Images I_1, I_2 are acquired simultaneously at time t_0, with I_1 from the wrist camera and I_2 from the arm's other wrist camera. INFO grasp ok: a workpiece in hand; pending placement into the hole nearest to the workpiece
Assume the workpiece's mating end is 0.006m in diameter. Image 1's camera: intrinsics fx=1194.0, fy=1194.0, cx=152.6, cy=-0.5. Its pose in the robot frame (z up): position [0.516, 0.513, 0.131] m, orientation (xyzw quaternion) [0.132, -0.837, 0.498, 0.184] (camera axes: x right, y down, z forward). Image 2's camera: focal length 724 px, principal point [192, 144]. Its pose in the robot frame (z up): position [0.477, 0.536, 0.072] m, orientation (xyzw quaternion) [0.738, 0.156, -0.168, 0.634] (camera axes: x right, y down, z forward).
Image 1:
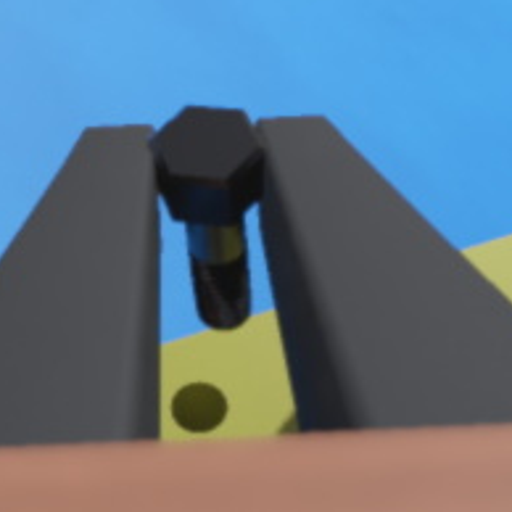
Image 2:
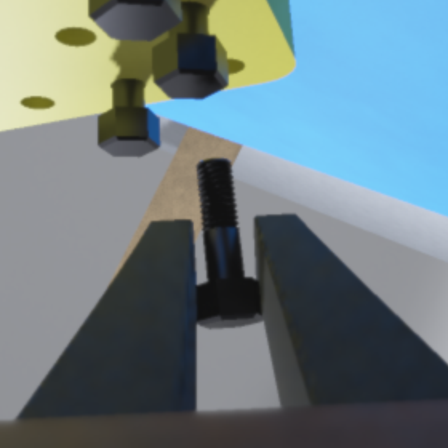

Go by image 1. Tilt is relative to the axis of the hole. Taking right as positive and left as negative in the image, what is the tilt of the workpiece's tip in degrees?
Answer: 3°
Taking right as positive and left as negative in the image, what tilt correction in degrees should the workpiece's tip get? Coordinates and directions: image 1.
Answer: -3°
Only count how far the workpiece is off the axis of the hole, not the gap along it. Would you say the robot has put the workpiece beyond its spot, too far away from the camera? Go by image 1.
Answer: Yes
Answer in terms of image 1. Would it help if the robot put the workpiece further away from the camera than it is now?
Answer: No
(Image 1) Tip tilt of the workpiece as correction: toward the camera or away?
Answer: As correction, the tip should be tilted 2° toward the camera.
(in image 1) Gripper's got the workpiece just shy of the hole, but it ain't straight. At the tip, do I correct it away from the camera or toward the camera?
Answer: Toward
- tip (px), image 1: [224, 307]
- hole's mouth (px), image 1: [199, 407]
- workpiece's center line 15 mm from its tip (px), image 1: [214, 215]
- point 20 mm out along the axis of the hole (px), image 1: [193, 295]
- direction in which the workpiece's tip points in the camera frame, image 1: [0.10, 0.75, 0.66]
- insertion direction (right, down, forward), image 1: [0.05, 0.77, 0.63]
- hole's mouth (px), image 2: [226, 67]
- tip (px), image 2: [213, 163]
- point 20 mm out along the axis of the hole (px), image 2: [234, 180]
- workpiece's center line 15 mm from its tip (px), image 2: [223, 254]
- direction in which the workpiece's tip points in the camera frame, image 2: [-0.09, -0.92, 0.37]
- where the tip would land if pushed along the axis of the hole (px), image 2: [208, 69]
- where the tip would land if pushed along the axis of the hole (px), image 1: [226, 400]
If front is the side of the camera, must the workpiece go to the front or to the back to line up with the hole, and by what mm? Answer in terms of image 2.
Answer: To the front, 0.6 mm.
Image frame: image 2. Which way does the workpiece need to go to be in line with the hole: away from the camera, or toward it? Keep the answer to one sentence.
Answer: It needs to go toward the camera.
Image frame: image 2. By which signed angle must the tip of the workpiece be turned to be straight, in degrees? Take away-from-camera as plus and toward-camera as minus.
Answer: -2°
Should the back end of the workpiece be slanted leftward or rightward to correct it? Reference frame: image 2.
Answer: It should be slanted leftward.
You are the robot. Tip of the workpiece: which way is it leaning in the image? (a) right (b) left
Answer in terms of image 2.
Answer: b
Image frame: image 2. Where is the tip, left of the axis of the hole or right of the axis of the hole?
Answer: left
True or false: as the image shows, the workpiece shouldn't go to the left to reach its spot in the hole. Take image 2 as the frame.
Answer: True
